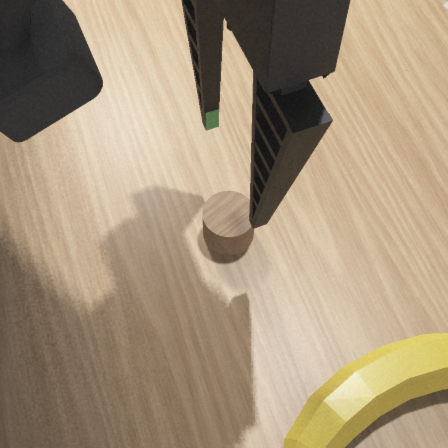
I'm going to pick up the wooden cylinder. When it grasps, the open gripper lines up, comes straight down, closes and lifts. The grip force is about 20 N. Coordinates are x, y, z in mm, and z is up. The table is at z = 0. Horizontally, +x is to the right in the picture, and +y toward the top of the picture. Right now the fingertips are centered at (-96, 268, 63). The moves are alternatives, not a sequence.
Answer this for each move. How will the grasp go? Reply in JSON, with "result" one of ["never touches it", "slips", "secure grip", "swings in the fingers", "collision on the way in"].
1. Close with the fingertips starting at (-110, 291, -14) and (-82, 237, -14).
{"result": "collision on the way in"}
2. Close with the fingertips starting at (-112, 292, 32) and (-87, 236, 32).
{"result": "never touches it"}
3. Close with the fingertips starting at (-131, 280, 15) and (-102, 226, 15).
{"result": "never touches it"}
